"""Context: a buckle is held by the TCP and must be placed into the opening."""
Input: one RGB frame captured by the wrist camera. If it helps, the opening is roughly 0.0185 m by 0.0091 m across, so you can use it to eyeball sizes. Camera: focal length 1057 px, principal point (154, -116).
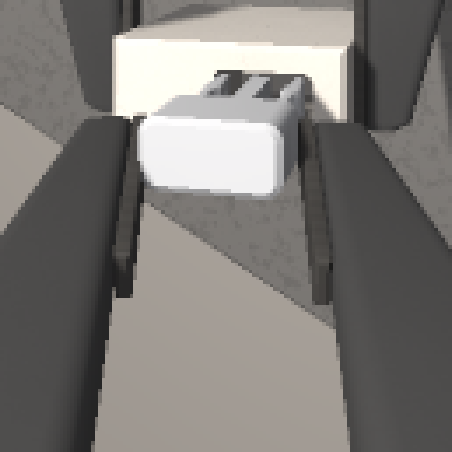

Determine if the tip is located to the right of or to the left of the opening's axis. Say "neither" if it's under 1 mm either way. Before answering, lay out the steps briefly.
Tip at (262, 97), opening at (262, 96)
Gap along the axis ≈ 0.2 mm
Pushed straight in, it lands at (262, 96)
Its miss has a component of 0.1 px to the right
Scale that way ≈ 5.4 px/mm
Offset = 0.1 / 5.4 = 0.0 mm
Final answer: neither
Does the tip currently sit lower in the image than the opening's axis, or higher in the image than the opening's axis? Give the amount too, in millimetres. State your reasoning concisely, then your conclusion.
Tip at (262, 97), opening at (262, 96)
Gap along the axis ≈ 0.2 mm
Pushed straight in, it lands at (262, 96)
Its miss has a component of 0.2 px toward the bottom of the picture
Scale that way ≈ 5.45 px/mm
Offset = 0.2 / 5.45 = 0.0 mm
Final answer: 0.0 mm
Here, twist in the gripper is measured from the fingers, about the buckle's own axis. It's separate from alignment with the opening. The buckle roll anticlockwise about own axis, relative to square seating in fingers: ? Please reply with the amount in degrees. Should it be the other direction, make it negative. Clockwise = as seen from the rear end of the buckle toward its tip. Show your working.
Across its tip, its midline runs from (220, 94) to (304, 99)
Square in the fingers, that would run from (220, 94) to (304, 99)
So it's rolled about 0°
Final answer: 0
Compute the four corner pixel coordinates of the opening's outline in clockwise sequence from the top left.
(213, 69), (313, 74), (312, 124), (212, 118)
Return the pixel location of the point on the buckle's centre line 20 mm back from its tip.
(241, 120)
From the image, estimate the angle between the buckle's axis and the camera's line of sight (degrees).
15
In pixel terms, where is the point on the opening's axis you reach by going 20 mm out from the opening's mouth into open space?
(240, 120)
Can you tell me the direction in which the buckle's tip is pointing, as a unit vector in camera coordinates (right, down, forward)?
[0.27, 0.00, 0.96]
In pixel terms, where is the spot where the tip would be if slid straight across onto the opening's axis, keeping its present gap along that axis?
(262, 97)
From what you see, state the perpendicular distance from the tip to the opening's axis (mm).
0.0
